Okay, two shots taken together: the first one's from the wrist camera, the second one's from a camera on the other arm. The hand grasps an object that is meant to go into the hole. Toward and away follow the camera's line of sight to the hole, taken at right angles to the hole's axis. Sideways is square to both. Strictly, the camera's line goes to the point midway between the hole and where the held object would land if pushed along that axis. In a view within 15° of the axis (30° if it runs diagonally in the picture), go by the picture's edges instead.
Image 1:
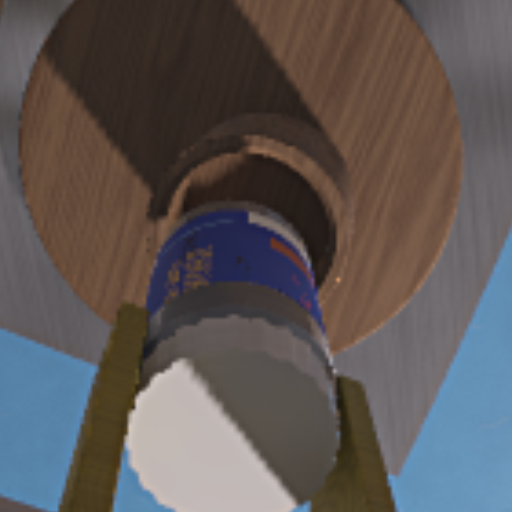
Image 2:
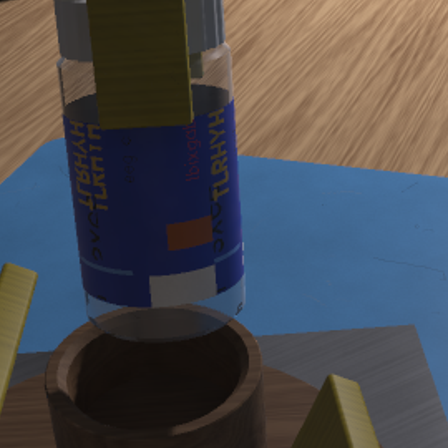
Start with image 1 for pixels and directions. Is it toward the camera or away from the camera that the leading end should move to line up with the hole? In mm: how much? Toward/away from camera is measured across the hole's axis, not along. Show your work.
Image 1: leading end at [231, 271], hole at [245, 236]
Image 2: leading end at [166, 310], hole at [152, 364]
Let g be the gap along the axis, d the offset away from image 1's camera, and s the offset to the right in image 1
s ≈ 1.5 mm
In image 1 it looks 9.2 mm out along the axis: 0.32 g + 0.95 d - 0.01 s = 9.2
In image 2 it looks 12.1 mm out along the axis: 0.79 g - 0.17 d + 0.59 s = 12.1
Solving: g = 15.2 mm, d = 4.6 mm
Answer: toward, 4.6 mm
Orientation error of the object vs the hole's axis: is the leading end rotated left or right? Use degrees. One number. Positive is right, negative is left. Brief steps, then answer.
Leading end at [231, 271]
50 mm back along its center line: [232, 371]
If it were straight, that would be at [184, 354]
The difference has a component of 50.1 px right
At about 5.25 px/mm, that's 50.1 / 5.25 = 9.5 mm
Its tail end leans asin(9.5 / 50) = 11° that way, so its leading end points left
Answer: -11
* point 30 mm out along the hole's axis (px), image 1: [223, 272]
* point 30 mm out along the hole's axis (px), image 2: [139, 261]
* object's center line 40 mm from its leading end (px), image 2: [151, 147]
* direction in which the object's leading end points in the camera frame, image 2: [0.08, 0.94, 0.34]
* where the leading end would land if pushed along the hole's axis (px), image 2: [172, 361]
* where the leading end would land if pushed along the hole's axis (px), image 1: [242, 253]
